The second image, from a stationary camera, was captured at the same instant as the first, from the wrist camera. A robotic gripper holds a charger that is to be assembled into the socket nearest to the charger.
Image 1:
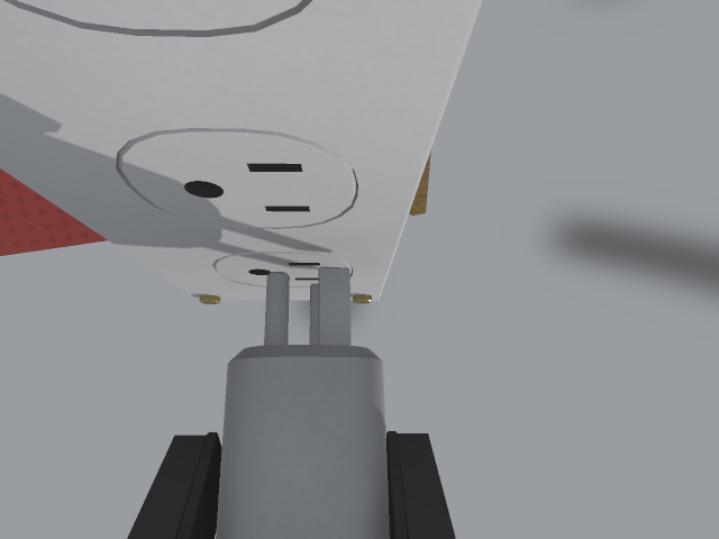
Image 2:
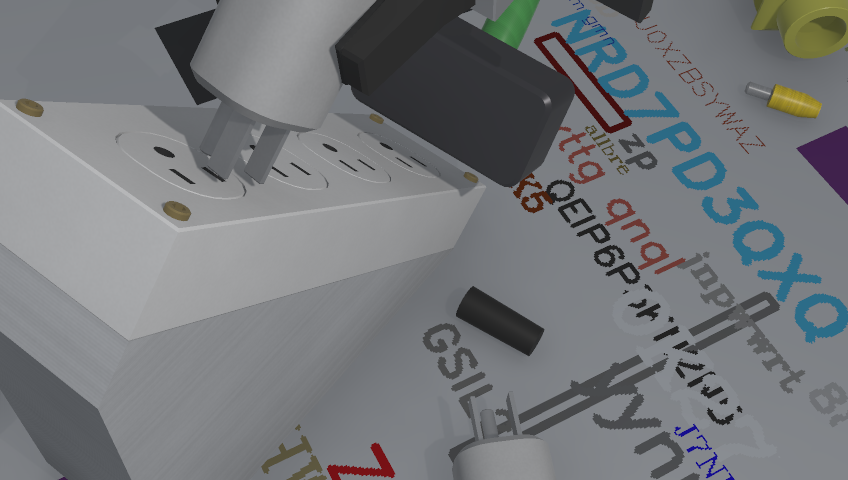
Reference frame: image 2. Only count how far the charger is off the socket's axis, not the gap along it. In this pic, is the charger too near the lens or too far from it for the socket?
Too far

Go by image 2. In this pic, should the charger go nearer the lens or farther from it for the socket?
Nearer

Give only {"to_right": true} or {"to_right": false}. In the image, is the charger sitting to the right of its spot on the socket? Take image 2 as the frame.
{"to_right": true}

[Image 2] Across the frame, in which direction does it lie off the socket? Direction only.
right

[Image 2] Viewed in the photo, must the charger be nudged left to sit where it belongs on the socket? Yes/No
Yes
